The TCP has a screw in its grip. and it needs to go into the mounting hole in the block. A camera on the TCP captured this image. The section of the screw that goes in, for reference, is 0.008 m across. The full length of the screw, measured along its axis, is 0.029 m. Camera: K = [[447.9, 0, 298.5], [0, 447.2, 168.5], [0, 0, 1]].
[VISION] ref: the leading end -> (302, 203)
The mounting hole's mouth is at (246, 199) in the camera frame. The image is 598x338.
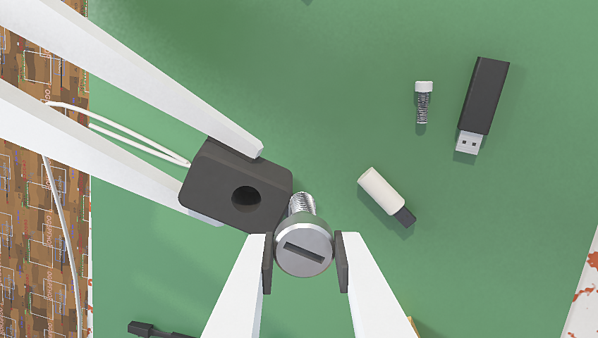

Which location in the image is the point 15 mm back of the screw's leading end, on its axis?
(303, 225)
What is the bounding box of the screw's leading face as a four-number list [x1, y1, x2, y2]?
[289, 191, 314, 214]
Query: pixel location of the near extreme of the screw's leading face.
(303, 191)
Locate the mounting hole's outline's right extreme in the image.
(261, 201)
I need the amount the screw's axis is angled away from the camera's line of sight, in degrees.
24
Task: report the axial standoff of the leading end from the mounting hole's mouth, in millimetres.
1.2
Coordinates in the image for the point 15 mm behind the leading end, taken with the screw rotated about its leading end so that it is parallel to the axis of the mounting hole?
(302, 226)
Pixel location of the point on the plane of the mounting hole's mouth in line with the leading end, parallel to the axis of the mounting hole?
(302, 201)
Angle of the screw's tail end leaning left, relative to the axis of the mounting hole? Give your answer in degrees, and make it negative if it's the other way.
0
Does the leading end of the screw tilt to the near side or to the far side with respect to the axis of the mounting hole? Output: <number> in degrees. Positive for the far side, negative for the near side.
0
